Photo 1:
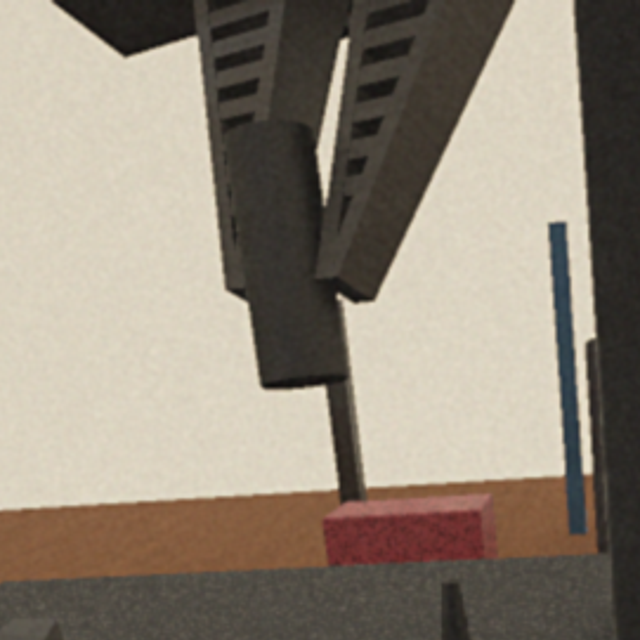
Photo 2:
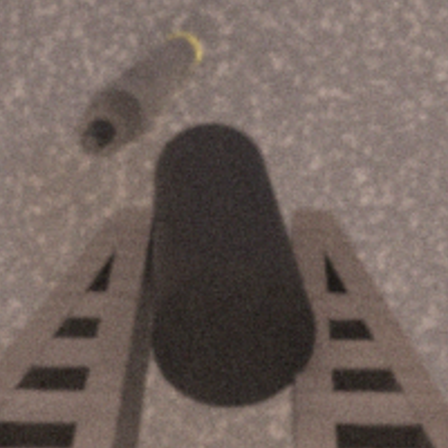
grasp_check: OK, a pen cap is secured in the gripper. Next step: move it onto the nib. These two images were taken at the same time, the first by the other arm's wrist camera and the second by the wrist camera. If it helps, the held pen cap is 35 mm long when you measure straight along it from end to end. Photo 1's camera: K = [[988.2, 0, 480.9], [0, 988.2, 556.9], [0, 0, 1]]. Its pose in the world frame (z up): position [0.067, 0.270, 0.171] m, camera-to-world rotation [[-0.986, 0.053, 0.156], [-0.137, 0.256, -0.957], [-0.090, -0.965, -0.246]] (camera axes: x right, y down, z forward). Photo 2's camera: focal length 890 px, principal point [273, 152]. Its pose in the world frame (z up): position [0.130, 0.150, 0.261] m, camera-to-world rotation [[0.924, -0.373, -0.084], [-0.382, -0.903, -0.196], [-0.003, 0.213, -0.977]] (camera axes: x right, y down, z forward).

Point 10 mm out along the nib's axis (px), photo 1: [443, 513]

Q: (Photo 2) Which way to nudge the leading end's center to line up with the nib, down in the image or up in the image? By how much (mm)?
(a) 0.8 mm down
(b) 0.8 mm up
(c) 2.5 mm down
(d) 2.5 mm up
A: c
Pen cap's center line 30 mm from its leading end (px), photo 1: [274, 172]
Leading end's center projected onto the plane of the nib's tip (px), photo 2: [224, 128]
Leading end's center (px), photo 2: [210, 176]

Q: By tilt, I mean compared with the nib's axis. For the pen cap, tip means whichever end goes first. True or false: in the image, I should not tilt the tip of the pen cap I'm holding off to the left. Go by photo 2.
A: True

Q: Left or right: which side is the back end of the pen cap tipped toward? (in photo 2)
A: Right
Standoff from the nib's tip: 29.2 mm
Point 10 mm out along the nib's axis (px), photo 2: [73, 159]

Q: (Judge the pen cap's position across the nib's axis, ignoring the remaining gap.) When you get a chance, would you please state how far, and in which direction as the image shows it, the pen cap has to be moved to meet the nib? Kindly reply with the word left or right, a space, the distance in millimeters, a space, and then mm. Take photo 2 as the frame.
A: left 20.0 mm
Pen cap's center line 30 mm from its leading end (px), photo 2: [229, 306]
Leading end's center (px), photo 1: [305, 384]
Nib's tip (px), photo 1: [450, 581]
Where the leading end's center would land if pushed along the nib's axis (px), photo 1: [330, 577]
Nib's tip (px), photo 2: [88, 144]
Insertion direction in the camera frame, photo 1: [0.09, 0.97, 0.25]

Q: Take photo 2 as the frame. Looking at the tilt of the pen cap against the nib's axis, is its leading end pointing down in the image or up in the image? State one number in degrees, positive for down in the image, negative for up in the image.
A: -7
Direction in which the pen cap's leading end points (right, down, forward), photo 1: [0.13, 0.99, 0.07]
